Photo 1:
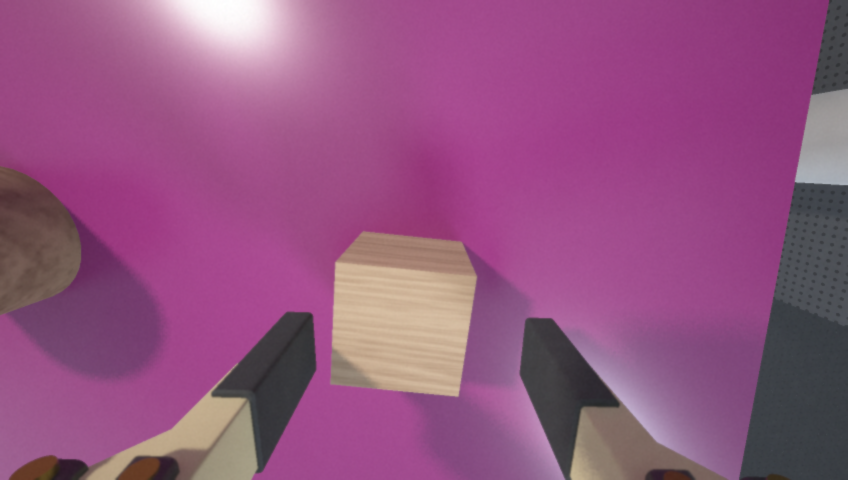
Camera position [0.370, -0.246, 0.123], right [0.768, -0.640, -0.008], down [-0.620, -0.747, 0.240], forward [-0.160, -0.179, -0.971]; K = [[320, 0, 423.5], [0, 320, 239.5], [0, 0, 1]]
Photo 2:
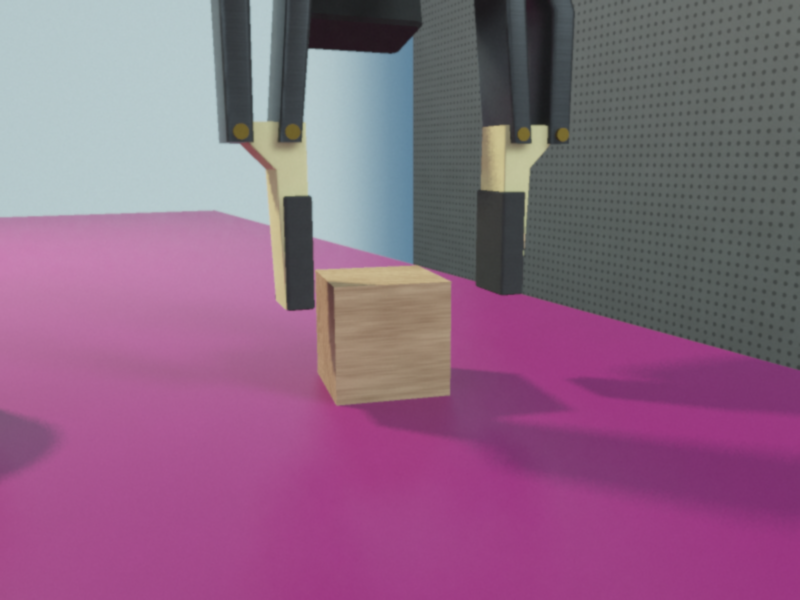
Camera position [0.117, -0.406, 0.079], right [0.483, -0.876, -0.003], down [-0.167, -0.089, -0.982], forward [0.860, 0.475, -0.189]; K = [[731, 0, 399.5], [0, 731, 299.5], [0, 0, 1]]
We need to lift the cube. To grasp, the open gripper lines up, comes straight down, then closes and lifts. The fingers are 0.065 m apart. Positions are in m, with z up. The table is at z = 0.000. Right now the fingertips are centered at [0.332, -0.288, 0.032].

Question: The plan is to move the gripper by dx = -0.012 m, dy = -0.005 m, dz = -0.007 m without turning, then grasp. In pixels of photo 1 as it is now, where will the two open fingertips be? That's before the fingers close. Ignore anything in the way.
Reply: [308, 360] and [496, 364]

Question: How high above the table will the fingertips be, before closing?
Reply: 0.025 m

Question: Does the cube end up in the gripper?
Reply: Yes
